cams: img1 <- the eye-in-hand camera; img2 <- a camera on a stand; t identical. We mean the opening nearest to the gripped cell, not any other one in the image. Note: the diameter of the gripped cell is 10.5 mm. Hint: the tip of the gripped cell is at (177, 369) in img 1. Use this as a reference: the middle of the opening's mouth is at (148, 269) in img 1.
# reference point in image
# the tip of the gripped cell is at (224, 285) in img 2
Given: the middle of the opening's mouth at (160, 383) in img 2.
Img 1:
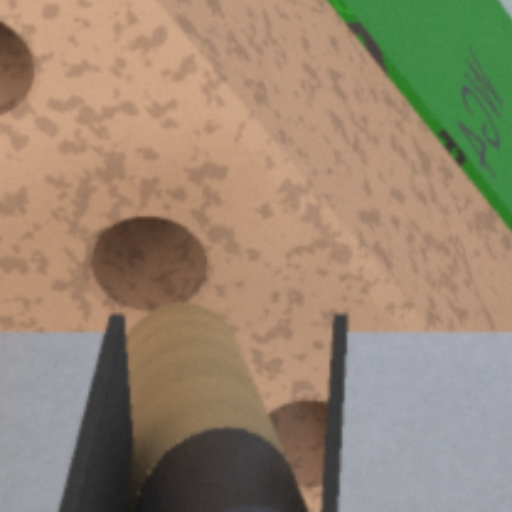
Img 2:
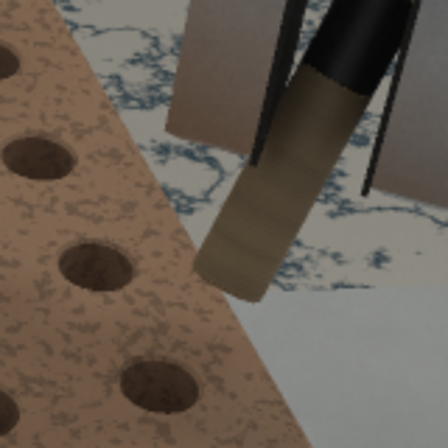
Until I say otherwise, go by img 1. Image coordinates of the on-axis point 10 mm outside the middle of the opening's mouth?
(129, 351)

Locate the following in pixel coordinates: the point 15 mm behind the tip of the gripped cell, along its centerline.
(194, 431)

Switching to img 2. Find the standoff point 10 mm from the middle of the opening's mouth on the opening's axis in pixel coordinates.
(172, 327)

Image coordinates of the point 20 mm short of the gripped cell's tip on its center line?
(297, 152)

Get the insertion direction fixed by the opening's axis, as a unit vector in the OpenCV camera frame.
[-0.17, 0.71, 0.69]

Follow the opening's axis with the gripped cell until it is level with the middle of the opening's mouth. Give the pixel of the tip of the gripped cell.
(204, 376)

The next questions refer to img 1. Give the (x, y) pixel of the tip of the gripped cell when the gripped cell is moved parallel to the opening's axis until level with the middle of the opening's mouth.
(203, 233)

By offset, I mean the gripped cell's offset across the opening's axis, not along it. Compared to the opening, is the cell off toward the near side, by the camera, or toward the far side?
Toward the near side, 5.0 mm.

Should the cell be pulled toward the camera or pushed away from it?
pushed

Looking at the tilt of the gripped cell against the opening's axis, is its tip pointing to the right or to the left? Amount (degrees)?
Left, 7°

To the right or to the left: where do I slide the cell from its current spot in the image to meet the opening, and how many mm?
To the left, 4.3 mm

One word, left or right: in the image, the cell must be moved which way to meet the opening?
left

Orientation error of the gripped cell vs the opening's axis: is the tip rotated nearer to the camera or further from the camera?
Further

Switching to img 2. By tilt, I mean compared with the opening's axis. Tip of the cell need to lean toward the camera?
No

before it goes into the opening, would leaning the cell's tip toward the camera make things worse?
yes
